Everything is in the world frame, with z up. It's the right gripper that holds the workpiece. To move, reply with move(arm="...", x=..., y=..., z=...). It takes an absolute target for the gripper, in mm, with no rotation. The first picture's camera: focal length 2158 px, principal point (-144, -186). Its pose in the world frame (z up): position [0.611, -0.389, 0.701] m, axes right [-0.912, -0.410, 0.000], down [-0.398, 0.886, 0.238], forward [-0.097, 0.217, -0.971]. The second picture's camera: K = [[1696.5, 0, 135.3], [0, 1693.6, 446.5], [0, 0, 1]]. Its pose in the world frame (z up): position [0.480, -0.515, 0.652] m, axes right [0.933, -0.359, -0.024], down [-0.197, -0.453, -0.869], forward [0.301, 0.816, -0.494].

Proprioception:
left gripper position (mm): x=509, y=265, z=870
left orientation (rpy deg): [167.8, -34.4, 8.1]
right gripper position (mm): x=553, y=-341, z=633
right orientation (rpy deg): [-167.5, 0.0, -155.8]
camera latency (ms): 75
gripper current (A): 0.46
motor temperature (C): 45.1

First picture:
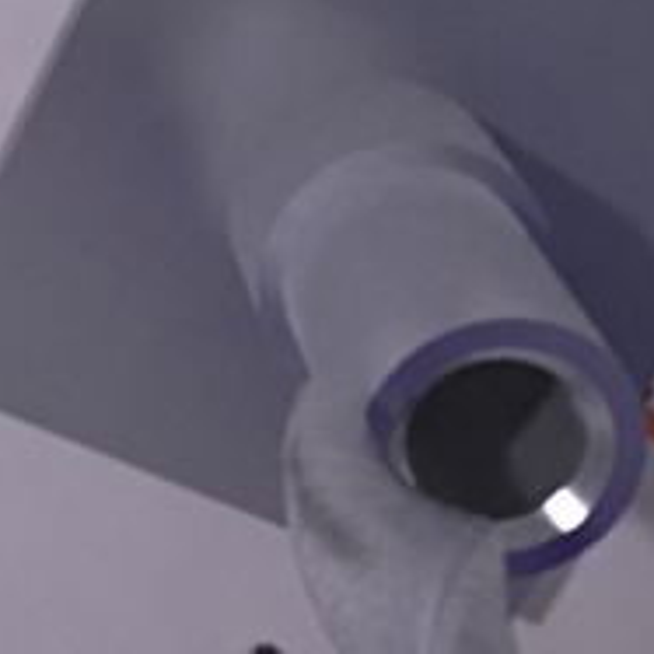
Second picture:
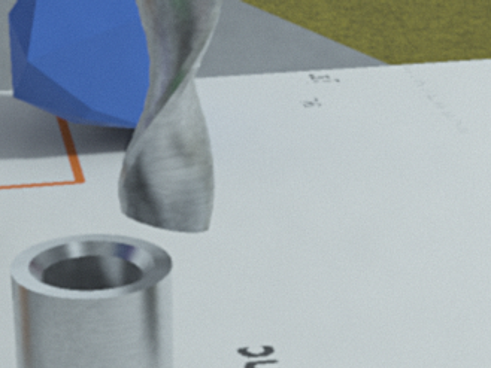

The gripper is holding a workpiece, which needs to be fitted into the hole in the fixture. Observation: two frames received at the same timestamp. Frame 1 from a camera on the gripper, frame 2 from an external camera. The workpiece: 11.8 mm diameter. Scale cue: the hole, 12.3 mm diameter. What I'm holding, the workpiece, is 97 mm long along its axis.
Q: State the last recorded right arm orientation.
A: [-167.5, 0.0, -155.8]
